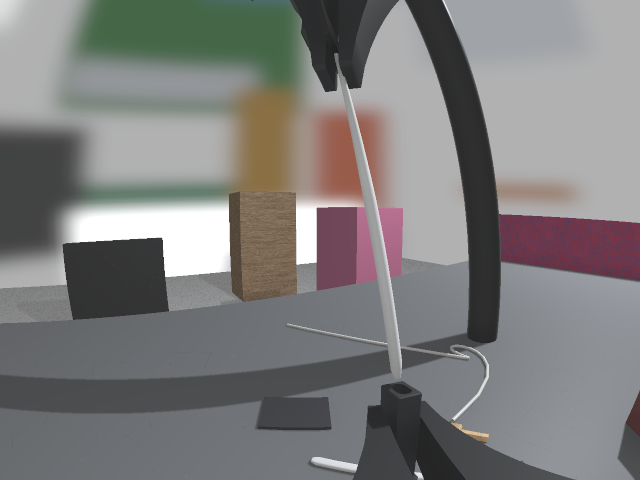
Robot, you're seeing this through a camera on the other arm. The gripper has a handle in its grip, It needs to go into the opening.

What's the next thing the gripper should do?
Swing the handle's back end 7° right and 4° away from the camera, pivoting on its leading end. Roll it 31° counterclockwise, as seen from its back end. Move the handle 1.2 mm right and 4.0 mm toward the camera. Then slide it straight in.

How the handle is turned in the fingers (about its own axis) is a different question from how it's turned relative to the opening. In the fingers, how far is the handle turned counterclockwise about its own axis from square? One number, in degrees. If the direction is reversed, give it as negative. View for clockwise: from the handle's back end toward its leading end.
1
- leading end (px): [397, 376]
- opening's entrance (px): [400, 388]
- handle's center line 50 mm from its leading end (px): [376, 233]
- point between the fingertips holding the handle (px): [337, 79]
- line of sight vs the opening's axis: 67°
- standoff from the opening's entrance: 3.3 mm
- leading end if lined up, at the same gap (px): [401, 380]
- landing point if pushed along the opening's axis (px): [397, 384]
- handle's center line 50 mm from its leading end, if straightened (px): [395, 232]
